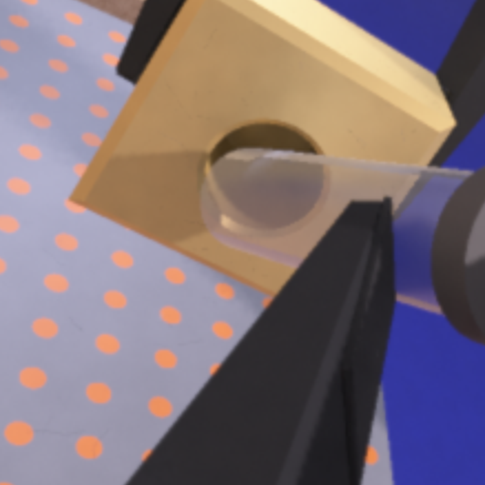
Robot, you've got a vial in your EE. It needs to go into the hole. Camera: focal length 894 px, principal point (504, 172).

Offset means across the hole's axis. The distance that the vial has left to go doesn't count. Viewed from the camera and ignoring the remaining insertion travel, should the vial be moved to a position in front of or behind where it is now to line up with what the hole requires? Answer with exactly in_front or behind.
in_front

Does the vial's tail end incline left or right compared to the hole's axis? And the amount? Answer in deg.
25 degrees right

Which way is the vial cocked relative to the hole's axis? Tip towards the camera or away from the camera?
Away

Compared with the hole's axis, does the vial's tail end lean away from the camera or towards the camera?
Towards

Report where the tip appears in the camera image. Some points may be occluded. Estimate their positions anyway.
(247, 198)

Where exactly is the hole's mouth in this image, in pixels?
(264, 180)

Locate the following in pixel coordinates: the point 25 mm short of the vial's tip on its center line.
(318, 213)

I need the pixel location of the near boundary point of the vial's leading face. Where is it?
(247, 152)

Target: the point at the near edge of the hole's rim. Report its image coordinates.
(273, 126)

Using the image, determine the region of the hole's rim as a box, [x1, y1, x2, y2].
[204, 125, 323, 232]

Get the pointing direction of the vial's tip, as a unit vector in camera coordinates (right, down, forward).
[-0.64, -0.07, 0.76]

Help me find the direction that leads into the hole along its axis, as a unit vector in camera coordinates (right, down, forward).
[-0.19, -0.38, 0.90]

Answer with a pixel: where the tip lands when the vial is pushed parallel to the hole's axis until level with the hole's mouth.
(250, 184)
